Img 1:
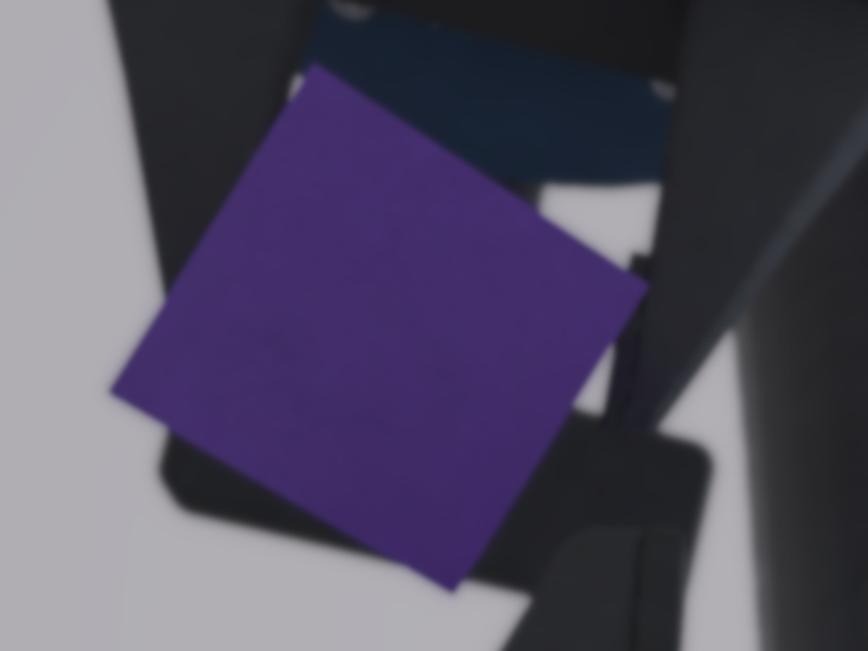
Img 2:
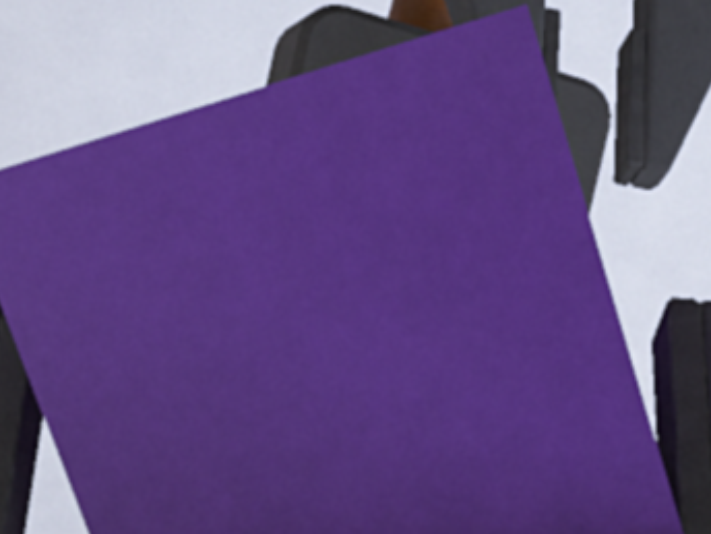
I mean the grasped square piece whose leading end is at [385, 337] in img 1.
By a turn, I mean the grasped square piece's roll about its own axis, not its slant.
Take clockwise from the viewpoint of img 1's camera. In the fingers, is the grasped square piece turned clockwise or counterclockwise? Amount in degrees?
Clockwise, 21°
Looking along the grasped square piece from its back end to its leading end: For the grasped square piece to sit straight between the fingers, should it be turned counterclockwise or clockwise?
Clockwise
